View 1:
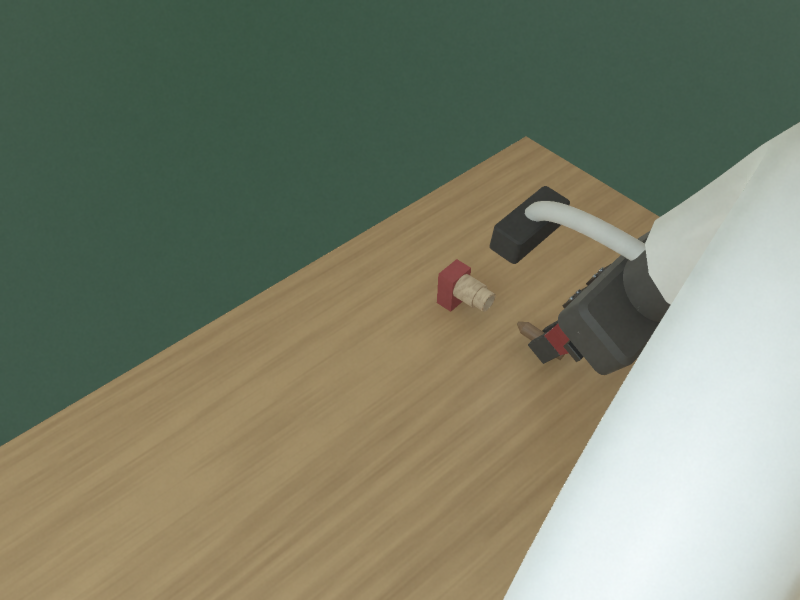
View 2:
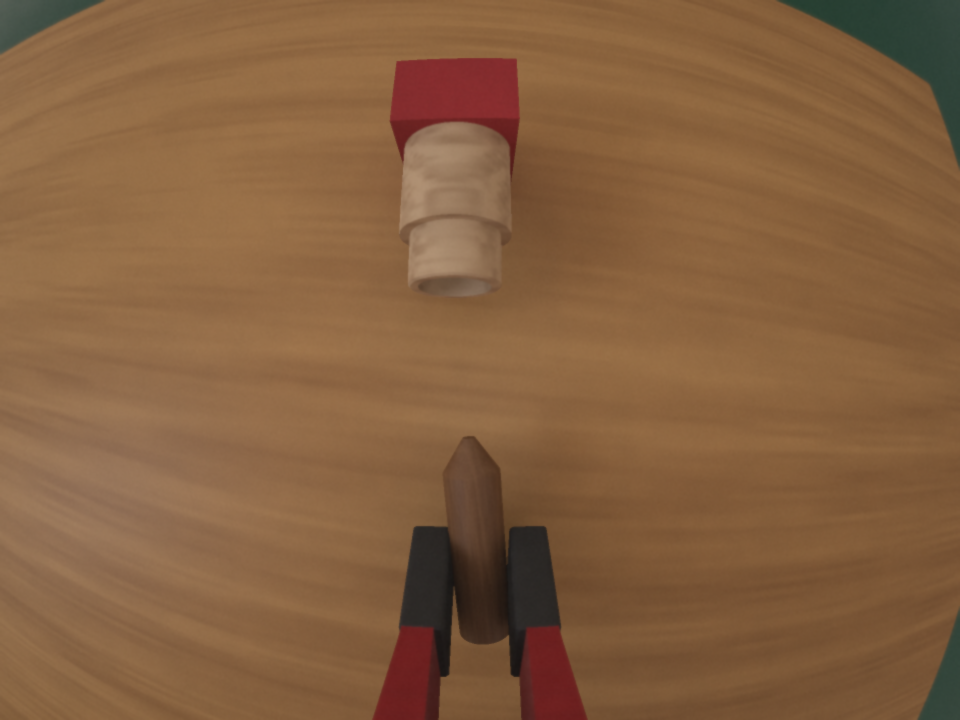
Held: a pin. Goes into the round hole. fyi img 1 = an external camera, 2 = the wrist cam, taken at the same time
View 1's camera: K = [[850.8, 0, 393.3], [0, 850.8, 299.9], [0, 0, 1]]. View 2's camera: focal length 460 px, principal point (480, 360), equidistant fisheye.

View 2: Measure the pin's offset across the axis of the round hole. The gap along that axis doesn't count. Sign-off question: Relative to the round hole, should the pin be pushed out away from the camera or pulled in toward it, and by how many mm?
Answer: In toward the camera, 5.6 mm
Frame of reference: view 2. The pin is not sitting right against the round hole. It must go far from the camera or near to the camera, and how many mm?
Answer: Near to the camera, by 5.6 mm.
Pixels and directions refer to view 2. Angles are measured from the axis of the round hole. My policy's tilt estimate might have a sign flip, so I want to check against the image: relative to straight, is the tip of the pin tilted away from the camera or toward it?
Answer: The tip is tilted toward the camera.
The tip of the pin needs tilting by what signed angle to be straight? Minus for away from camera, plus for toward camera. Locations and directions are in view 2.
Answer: -9°
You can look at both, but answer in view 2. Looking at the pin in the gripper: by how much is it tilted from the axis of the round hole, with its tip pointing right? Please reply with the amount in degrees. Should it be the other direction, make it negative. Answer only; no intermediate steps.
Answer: -5
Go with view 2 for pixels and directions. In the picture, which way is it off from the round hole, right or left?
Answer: right
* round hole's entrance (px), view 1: (489, 302)
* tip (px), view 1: (517, 322)
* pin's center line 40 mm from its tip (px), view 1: (559, 351)
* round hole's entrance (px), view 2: (454, 287)
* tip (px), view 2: (468, 437)
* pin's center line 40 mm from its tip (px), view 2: (483, 613)
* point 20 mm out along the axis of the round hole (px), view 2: (453, 397)
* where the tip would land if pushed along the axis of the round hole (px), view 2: (469, 295)
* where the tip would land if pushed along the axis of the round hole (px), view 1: (490, 305)
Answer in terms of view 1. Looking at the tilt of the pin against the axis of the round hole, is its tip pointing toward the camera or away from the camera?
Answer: toward
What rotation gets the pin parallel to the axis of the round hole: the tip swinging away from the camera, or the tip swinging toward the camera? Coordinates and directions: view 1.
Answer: away
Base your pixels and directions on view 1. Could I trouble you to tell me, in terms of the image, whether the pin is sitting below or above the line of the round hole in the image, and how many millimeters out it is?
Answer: Below, 1.6 mm
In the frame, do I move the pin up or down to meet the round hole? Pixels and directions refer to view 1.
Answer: up
